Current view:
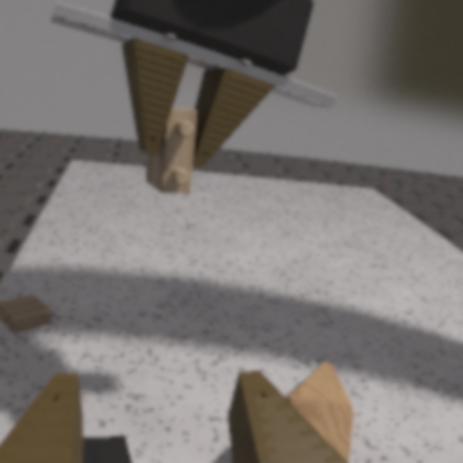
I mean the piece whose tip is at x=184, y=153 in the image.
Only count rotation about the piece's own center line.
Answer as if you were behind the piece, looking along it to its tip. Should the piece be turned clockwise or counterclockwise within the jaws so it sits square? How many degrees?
Counterclockwise, 12 deg
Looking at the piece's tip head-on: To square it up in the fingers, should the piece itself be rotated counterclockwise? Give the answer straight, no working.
No
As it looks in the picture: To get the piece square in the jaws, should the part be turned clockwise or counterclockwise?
Clockwise
